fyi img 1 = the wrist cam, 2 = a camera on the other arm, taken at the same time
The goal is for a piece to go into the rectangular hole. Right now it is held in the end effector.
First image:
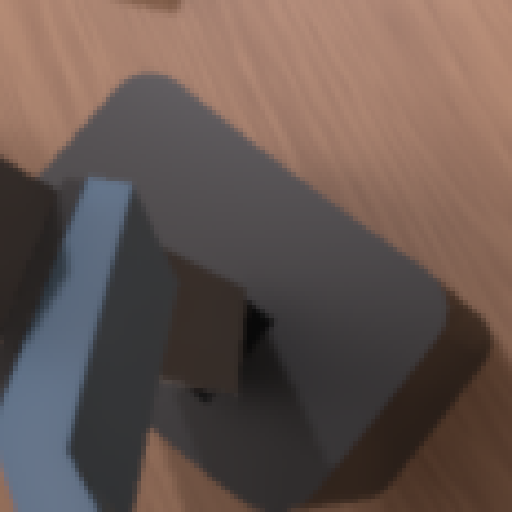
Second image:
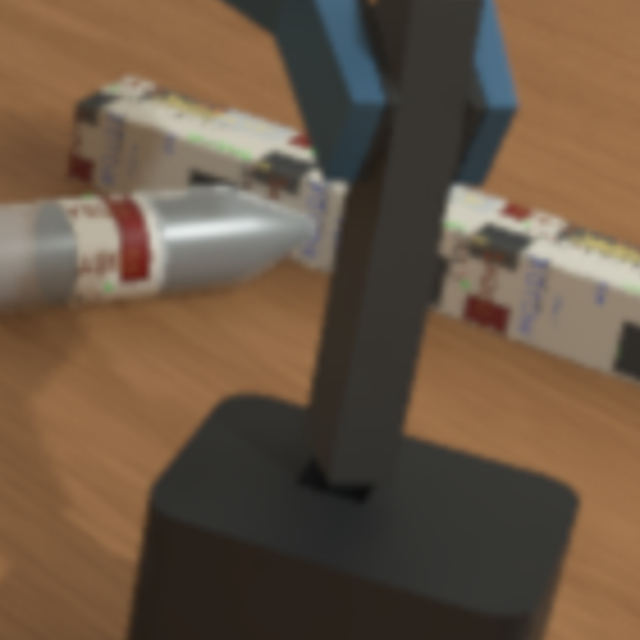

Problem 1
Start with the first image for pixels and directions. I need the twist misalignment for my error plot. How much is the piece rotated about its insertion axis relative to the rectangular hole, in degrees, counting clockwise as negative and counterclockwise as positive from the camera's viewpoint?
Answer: 33°
